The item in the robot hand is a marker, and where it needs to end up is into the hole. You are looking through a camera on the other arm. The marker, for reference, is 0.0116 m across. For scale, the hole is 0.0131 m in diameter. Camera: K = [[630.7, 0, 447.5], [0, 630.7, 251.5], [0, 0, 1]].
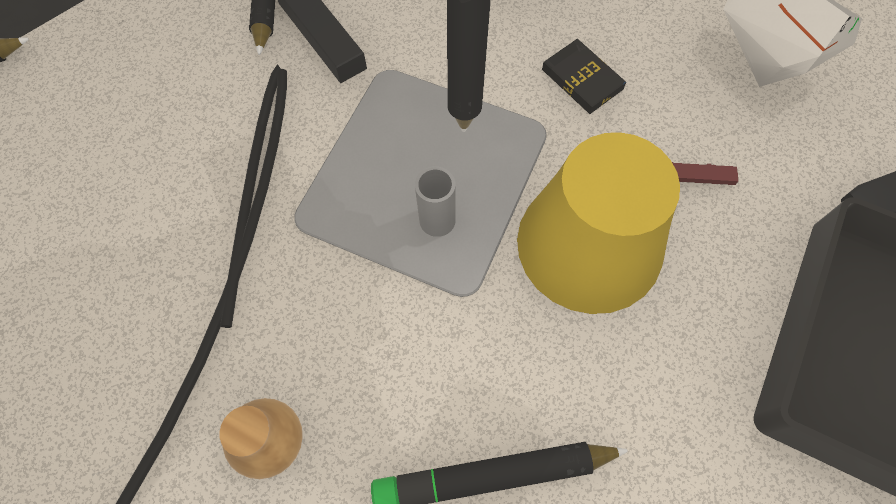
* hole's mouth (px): (435, 184)
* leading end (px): (463, 130)
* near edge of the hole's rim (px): (435, 199)
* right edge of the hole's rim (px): (451, 183)
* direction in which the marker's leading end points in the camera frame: [0.00, 0.39, 0.92]
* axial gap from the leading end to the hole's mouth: 27 mm
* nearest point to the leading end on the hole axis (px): (432, 147)
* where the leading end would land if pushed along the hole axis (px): (463, 168)
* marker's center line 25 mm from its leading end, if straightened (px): (464, 86)
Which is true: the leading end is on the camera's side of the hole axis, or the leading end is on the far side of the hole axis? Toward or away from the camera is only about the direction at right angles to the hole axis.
far side
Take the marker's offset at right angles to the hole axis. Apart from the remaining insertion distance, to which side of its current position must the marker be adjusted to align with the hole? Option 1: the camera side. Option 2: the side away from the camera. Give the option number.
1
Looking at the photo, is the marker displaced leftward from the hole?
No
